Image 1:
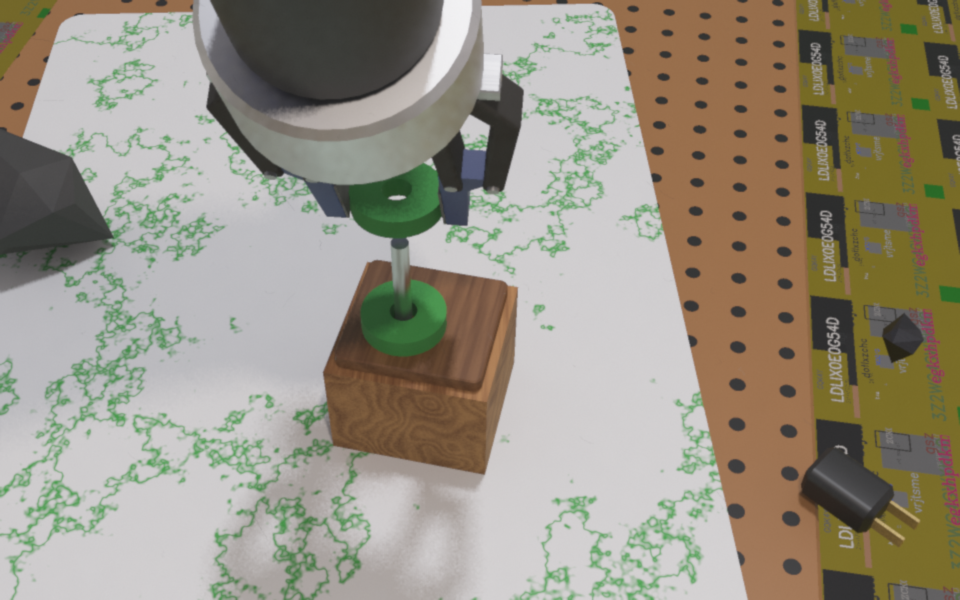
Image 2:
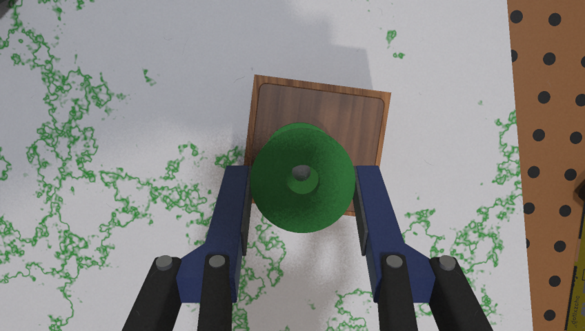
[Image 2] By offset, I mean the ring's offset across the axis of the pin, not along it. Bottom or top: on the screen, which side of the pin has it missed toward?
top
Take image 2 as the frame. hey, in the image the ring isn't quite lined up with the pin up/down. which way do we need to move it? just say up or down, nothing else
down
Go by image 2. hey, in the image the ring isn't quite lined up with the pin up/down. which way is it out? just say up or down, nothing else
up
